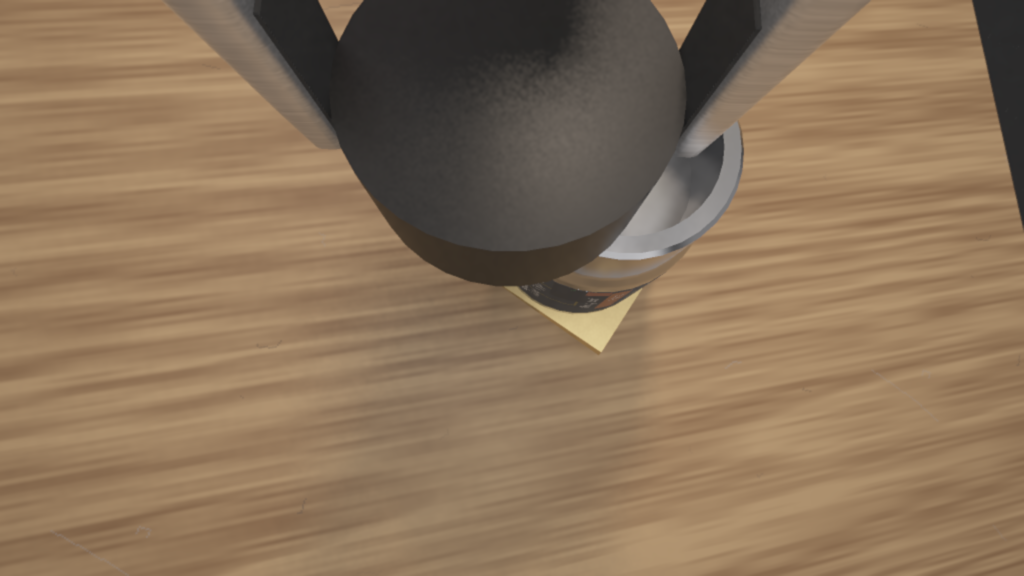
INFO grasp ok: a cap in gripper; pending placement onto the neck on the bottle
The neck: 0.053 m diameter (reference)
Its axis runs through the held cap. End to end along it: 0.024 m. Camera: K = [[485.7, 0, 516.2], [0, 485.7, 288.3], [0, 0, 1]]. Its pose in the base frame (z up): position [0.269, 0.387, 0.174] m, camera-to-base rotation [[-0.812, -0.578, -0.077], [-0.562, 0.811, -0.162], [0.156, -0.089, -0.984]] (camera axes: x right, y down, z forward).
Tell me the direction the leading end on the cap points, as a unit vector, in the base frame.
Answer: [-0.19, 0.03, -0.98]

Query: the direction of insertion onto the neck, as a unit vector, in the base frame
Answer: [-0.16, 0.00, -0.99]

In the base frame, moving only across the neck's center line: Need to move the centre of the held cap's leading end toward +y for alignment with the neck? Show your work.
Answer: Move to the right ≈ 23.0 mm, along [-0.93, -0.33, 0.15]
Move away from the viewer ≈ 10.4 mm, along [0.33, -0.94, -0.05]
y: 23.0 × -0.33 + 10.4 × -0.94 = -17.4 mm
=> No

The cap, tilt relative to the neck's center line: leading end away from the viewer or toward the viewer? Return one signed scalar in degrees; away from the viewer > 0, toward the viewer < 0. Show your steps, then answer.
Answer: Leading end at [508, 152]
20 mm back along its center line: [509, 94]
If it were straight, that would be at [509, 98]
The difference has a component of 4.4 px away from the viewer
At about 5.4 px/mm, that's 4.4 / 5.4 = 0.8 mm
Its rear end leans asin(0.8 / 20) = 2° that way, so its leading end points toward the viewer
=> -2

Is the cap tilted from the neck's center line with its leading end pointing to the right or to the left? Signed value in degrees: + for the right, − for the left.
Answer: 1

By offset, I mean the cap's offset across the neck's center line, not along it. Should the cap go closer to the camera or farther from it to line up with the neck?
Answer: Farther

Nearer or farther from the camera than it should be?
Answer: nearer
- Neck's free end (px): [624, 138]
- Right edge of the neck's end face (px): [739, 168]
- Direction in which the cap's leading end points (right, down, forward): [-0.02, 0.22, 0.97]
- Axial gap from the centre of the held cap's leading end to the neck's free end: 1.4 mm
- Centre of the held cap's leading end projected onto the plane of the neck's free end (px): [508, 155]
